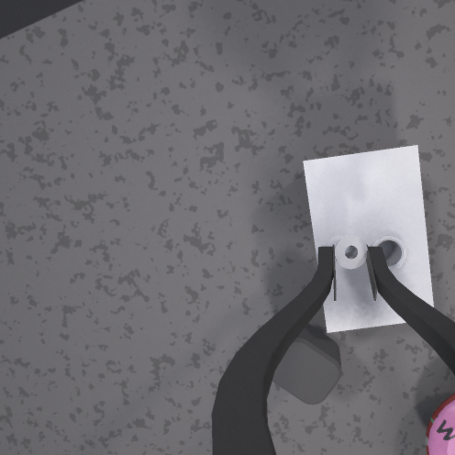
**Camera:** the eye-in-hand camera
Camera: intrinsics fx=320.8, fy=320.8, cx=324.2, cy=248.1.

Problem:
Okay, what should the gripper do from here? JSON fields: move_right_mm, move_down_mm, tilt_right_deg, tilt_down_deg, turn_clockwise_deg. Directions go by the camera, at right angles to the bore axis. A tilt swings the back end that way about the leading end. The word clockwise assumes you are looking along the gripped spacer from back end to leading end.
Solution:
{"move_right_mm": 26.4, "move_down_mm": 4.5, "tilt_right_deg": -10, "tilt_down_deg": 0, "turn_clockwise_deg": 0}
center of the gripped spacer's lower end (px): (339, 246)
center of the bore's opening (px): (388, 253)
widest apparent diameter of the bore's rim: 27 px
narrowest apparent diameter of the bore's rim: 26 px
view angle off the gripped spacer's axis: 14°
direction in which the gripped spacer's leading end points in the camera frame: [-0.17, -0.12, 0.98]
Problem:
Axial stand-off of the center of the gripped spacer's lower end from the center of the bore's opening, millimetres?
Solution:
Hard to tell when looking along the axis: roughly 0 to 15 mm. A look from the side would settle it.
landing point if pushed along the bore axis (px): (338, 245)
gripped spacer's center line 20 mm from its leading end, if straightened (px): (341, 250)
